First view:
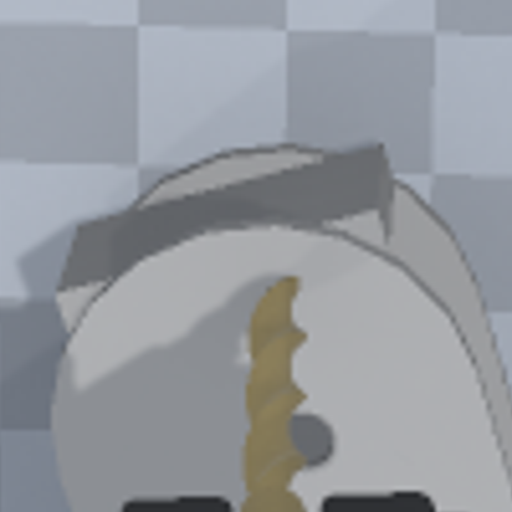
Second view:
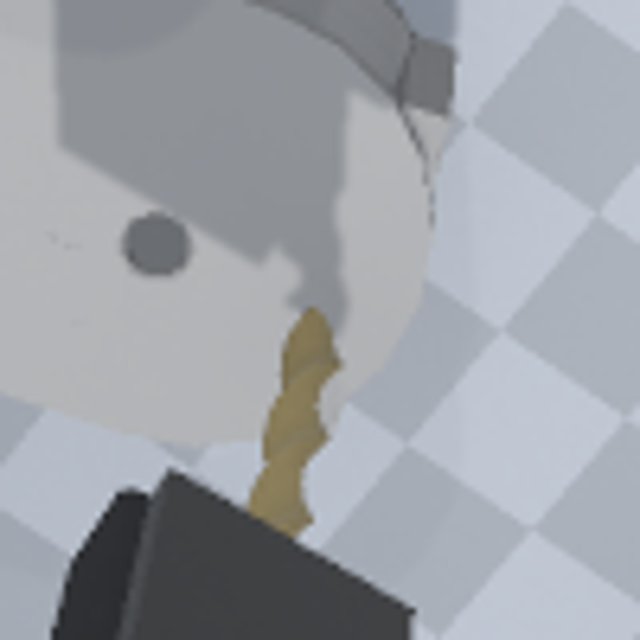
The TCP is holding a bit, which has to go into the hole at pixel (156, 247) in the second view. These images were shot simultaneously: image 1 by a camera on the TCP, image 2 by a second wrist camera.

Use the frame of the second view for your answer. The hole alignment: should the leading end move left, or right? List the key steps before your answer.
Leading end at (318, 335), hole at (156, 247)
Gap along the axis ≈ 1.1 mm
Pushed straight in, it lands at (319, 328)
Its miss has a component of 176.6 px right
Scale that way ≈ 16.03 px/mm
Offset = 176.6 / 16.03 = 11.0 mm
So: left
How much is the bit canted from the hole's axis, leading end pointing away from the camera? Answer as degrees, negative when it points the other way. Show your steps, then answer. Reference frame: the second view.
If it were straight, the bit would be seen about 24° from end-on
It's seen about 26° from end-on
Its rear end leans 26 - 24 = 2° away from the camera, so its leading end points toward the camera
So: -2
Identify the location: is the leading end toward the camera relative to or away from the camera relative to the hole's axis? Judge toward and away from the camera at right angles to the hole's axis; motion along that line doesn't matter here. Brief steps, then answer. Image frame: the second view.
The second view: leading end at (318, 335), hole at (156, 247)
The first view: leading end at (279, 297), hole at (303, 443)
Let g be the gap along the axis, d the offset away from the second view's camera, and s the offset to the right in the second view
s ≈ 11.0 mm
In the second view it looks 2.4 mm out along the axis: 0.39 g + 0.92 d - 0.06 s = 2.4
In the first view it looks -9.6 mm out along the axis: 0.42 g - 0.45 d - 0.79 s = -9.6
Solving: g = 1.0 mm, d = 2.9 mm
So: away
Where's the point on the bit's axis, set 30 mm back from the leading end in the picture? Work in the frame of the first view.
(274, 485)
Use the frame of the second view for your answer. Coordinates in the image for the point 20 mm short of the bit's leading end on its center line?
(285, 487)
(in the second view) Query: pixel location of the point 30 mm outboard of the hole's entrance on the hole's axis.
(96, 453)
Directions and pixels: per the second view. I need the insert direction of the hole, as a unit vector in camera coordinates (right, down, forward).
[0.08, -0.35, 0.93]
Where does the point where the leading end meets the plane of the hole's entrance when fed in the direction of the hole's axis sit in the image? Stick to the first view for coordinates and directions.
(280, 291)
